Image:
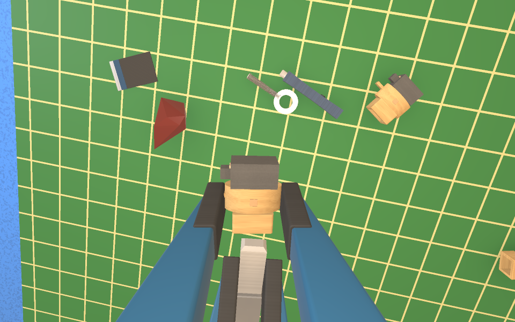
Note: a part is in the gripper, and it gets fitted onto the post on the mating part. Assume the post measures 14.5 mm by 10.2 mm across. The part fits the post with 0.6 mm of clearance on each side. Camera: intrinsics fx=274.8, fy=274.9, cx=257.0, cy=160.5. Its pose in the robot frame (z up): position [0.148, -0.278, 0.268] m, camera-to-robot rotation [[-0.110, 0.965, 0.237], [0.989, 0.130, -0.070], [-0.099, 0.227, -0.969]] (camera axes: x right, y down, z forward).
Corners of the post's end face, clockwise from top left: [245, 238], [263, 239], [263, 246], [244, 245]
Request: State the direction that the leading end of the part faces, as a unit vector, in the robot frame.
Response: [0.99, 0.06, -0.08]
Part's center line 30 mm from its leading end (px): [253, 174]
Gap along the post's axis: 11.1 mm
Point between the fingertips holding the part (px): [252, 196]
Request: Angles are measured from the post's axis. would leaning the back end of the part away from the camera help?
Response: no
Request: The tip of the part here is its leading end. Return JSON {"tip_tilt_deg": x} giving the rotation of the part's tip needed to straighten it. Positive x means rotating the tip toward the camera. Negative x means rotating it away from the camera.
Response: {"tip_tilt_deg": -6}
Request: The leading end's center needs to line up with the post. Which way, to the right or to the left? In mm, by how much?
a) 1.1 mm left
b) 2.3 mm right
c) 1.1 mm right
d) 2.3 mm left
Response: b
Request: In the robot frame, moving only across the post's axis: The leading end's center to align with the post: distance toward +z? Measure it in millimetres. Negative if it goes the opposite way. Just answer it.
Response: 0.5
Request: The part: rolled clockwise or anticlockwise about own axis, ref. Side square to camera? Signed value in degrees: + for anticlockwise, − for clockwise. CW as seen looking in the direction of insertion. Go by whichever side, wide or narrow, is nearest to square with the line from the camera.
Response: 4
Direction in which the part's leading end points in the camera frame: [-0.04, 0.95, 0.31]
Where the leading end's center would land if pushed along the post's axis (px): [250, 241]
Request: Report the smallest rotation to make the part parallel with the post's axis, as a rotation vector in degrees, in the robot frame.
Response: [-1, 6, -3]
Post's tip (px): [254, 242]
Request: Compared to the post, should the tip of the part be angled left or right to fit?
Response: Left.
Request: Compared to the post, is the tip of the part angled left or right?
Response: Right.
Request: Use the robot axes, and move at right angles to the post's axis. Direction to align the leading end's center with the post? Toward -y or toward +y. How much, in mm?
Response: +y, 2.3 mm
